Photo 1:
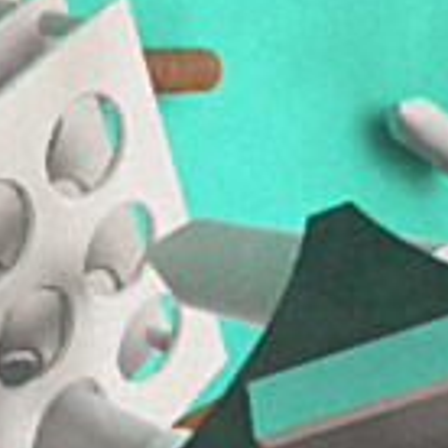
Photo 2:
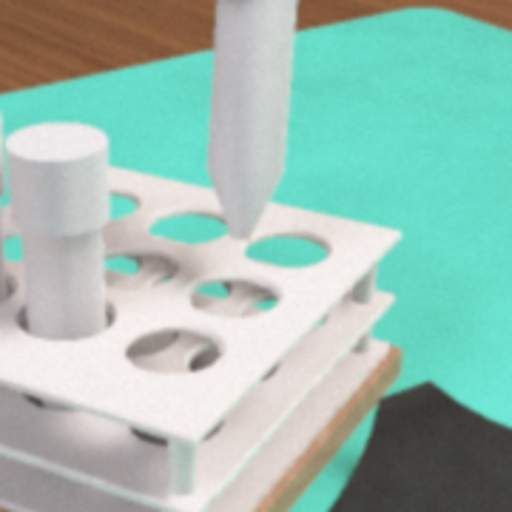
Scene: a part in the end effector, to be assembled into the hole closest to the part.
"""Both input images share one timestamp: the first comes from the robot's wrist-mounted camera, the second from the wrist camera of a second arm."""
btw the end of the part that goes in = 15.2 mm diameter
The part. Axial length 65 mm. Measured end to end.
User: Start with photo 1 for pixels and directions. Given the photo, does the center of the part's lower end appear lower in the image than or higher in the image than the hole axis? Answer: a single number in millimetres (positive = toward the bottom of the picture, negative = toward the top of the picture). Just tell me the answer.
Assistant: -1.9
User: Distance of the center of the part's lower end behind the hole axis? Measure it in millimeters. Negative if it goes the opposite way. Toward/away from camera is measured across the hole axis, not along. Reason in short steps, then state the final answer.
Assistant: Photo 1: tip at x=153, y=253, hole at x=121, y=251
Photo 2: tip at x=240, y=238, hole at x=233, y=294
Let g be the gap along the axis, d the offset away from photo 1's camera, and s the offset downward in photo 1
s ≈ -1.9 mm
In photo 1 it looks 5.2 mm out along the axis: 0.8 g + 0.6 d = 5.2
In photo 2 it looks 11.0 mm out along the axis: 0.88 g - 0.47 d - 0.07 s = 11.0
Solving: g = 9.9 mm, d = -4.6 mm
So: -4.6
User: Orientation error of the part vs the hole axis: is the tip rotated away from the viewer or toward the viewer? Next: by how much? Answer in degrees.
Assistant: 19 deg away
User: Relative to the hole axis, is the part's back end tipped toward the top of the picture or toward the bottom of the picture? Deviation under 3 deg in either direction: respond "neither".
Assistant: up
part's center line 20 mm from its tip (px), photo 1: x=227, y=268
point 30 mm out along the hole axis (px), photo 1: x=257, y=306
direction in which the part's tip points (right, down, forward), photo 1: [-0.55, -0.05, 0.83]
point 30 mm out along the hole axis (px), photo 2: x=236, y=153
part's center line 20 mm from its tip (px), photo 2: x=247, y=137
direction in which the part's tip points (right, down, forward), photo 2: [-0.06, 0.98, 0.21]
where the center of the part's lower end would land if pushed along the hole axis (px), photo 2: x=239, y=283
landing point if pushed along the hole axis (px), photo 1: x=111, y=236
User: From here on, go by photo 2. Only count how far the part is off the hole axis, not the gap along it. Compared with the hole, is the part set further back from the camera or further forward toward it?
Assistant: Further back
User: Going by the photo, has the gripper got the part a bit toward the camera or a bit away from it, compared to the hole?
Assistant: A bit away from the camera, 4.8 mm.
